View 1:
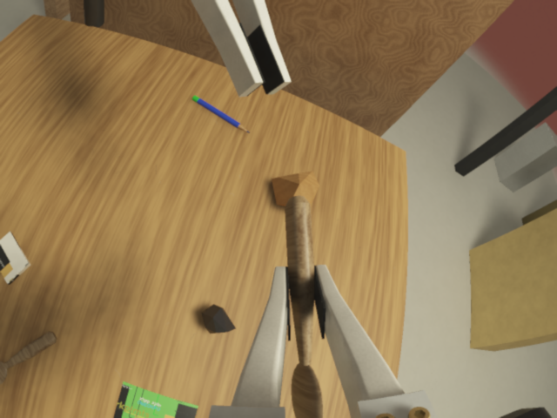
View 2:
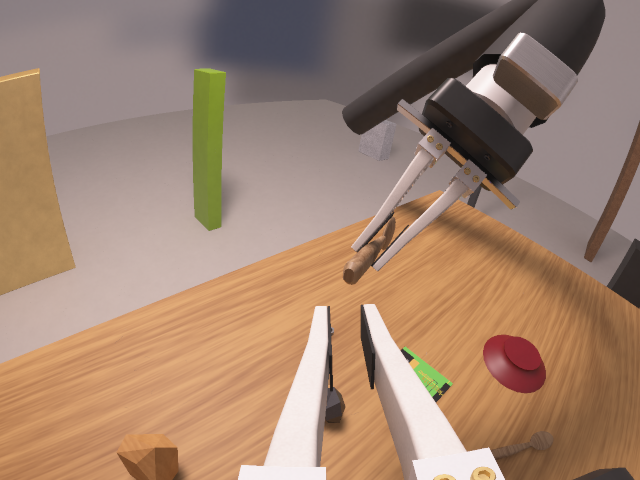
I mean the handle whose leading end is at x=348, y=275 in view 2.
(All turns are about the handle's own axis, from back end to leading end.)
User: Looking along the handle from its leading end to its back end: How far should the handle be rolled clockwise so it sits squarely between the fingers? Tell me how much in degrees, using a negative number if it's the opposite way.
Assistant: 28.6

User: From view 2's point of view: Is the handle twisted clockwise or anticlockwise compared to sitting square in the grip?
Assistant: anticlockwise
